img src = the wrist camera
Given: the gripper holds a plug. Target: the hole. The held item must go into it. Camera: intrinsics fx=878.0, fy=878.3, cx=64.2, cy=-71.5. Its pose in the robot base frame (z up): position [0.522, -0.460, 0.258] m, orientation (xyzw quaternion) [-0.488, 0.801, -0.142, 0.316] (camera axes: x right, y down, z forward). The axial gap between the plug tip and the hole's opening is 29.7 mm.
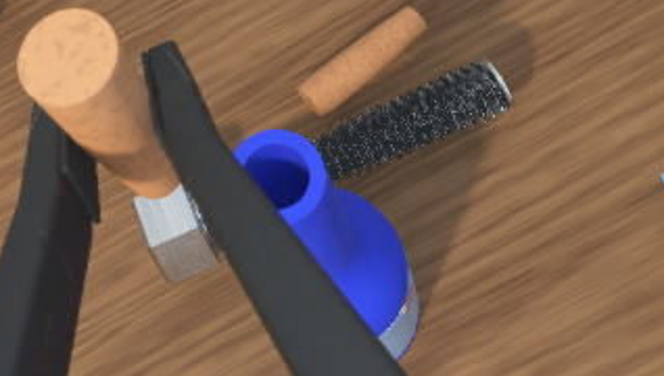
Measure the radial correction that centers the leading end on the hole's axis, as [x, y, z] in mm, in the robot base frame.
[1.9, -15.1, 0.0]
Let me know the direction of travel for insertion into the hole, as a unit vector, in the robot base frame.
[0.00, 0.00, -1.00]
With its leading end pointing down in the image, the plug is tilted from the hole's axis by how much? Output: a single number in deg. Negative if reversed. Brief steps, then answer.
Leading end at (155, 169)
30 mm back along its center line: (95, 93)
If it were straight, that would be at (85, 90)
The difference has a component of 3.9 px down in the image
At about 7.47 px/mm, that's 3.9 / 7.47 = 0.5 mm
Its top leans asin(0.5 / 30) = 1° that way, so its leading end points up in the image
=> -1
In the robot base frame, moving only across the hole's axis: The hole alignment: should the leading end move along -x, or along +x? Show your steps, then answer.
Move right ≈ 13.5 mm, along [-0.35, -0.94, 0.00]
Move down in the image ≈ -7.1 mm, along [-0.94, 0.35, 0.00]
x: 13.5 × -0.35 + -7.1 × -0.94 = 1.9 mm
=> +x
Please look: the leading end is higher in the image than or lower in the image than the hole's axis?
lower
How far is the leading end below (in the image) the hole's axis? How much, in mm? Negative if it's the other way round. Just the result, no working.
7.1
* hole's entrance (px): (275, 176)
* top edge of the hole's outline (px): (270, 144)
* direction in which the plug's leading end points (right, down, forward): [0.33, 0.53, 0.78]
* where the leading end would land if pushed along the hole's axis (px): (204, 225)
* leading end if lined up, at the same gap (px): (238, 112)
